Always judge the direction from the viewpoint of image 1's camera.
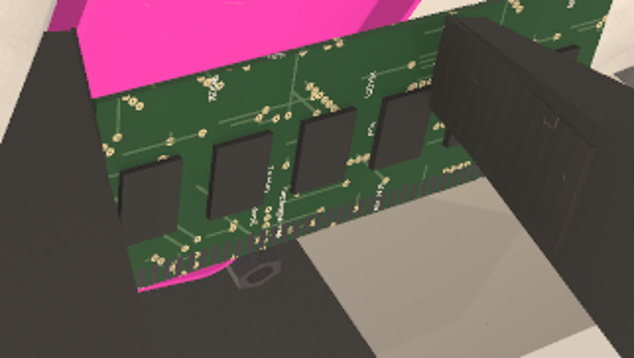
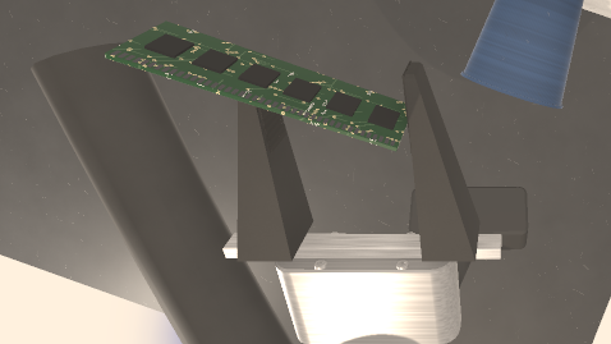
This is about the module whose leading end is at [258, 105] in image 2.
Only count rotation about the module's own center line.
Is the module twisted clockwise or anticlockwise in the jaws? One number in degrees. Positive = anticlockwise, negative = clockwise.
20.7
